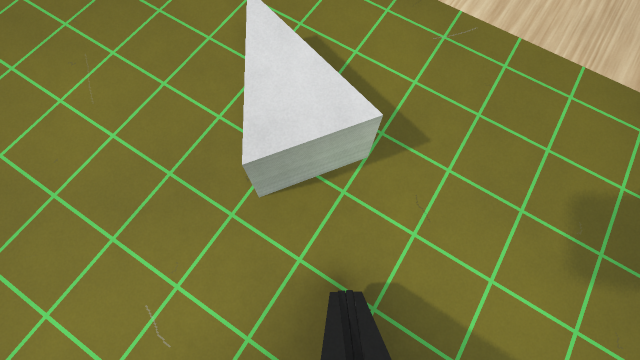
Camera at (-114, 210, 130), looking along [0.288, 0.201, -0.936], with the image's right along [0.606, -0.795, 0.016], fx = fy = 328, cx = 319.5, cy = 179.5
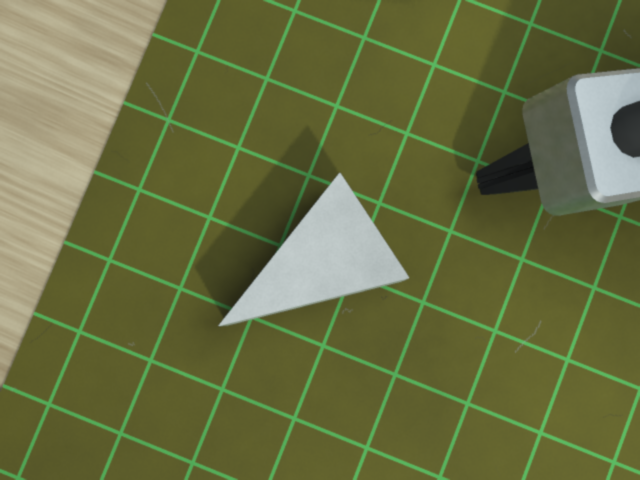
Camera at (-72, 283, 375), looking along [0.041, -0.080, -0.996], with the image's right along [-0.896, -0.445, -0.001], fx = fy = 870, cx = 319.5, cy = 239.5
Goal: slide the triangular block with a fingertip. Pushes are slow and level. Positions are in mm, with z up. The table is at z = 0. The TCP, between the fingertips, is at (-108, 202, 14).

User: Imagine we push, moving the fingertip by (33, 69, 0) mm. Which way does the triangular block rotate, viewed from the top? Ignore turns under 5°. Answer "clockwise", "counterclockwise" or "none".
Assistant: clockwise

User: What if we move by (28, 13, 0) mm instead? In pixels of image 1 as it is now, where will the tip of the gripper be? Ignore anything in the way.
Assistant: (359, 213)
